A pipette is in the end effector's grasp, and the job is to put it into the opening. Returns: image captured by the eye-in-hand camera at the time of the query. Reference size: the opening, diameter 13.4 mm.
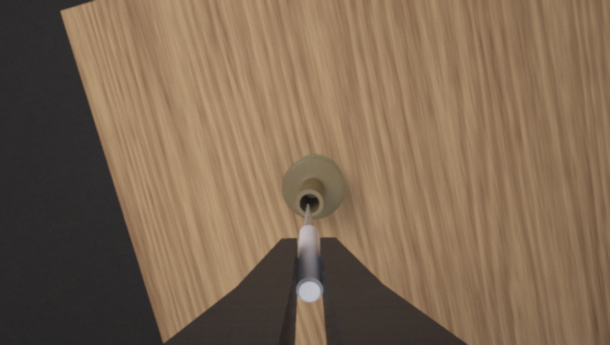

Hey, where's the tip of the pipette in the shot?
(308, 205)
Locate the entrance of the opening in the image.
(309, 203)
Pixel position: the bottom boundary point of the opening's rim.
(309, 213)
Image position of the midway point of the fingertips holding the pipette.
(308, 255)
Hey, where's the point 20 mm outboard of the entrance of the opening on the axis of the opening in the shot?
(307, 211)
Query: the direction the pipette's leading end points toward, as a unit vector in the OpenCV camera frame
[0.01, -0.18, 0.98]
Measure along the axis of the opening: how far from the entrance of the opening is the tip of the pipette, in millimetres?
Hard to tell when looking along the axis: probably 0 to 10 mm. A look from the side would help.
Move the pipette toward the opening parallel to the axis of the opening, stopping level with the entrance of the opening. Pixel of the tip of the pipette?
(308, 202)
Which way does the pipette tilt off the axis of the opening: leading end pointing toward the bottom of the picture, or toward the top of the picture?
Up
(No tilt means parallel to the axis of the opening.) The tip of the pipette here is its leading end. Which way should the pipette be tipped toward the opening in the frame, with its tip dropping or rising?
dropping
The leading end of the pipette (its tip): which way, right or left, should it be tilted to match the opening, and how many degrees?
Right, 4°
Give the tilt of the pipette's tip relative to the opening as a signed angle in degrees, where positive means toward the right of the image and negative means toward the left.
-4°
